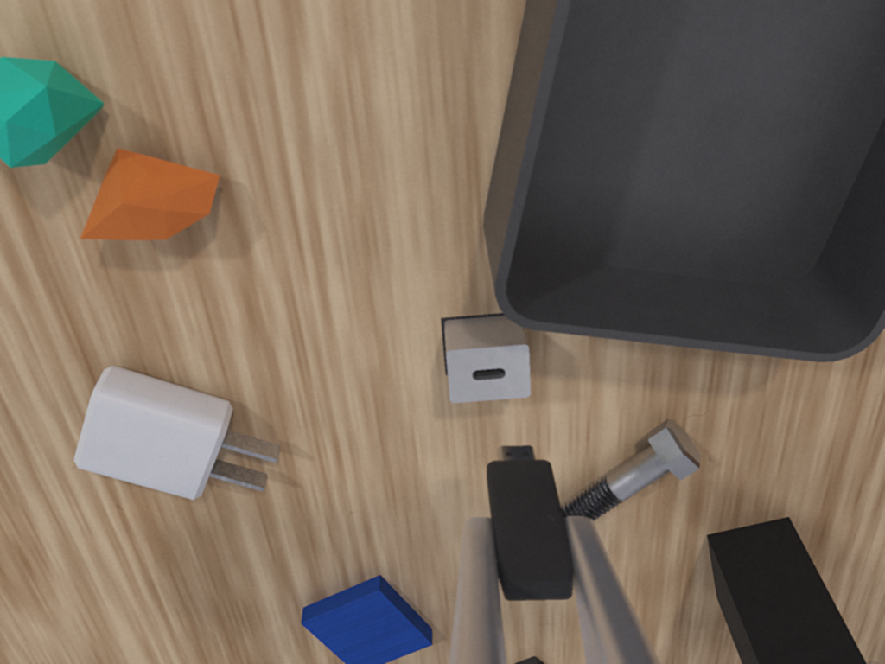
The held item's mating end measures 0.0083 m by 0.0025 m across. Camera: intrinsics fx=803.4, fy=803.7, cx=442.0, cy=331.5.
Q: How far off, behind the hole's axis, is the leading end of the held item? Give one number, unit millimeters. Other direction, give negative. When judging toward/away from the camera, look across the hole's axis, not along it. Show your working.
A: Tip at (515, 449), hole at (488, 374)
Gap along the axis ≈ 37.0 mm
Pushed straight in, it lands at (500, 371)
Its miss has a component of 1.3 px toward the viewer
Scale that way ≈ 3.34 px/mm
Offset = 1.3 / 3.34 = 0.4 mm
So: -0.4

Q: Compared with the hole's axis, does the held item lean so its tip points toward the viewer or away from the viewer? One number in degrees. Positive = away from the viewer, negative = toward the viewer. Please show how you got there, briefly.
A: If it were straight, the held item would be seen about 34° from end-on
It's seen about 37° from end-on
Its back end leans 37 - 34 = 3° away from the viewer, so its tip points toward the viewer
So: -3

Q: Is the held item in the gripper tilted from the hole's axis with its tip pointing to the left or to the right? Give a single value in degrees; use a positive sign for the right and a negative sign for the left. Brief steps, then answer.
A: Tip at (515, 449)
30 mm back along its center line: (531, 545)
If it were straight, that would be at (532, 538)
The difference has a component of 2.2 px to the left
At about 5.32 px/mm, that's 2.2 / 5.32 = 0.4 mm
Its back end leans asin(0.4 / 30) = 1° that way, so its tip points to the right
So: 1

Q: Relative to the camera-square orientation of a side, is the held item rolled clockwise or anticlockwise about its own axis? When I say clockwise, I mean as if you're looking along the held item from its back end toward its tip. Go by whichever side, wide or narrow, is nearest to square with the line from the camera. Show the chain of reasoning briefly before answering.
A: Across its tip, its midline runs from (496, 449) to (533, 449)
Square to the camera, that would run from (496, 452) to (533, 446)
So it's rolled about 10° clockwise
So: clockwise

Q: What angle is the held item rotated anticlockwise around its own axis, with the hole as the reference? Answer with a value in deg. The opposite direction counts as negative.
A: -4
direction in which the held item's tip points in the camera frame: [-0.02, -0.48, 0.88]
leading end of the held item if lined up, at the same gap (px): (501, 453)
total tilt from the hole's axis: 3°
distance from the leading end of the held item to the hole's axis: 3.1 mm
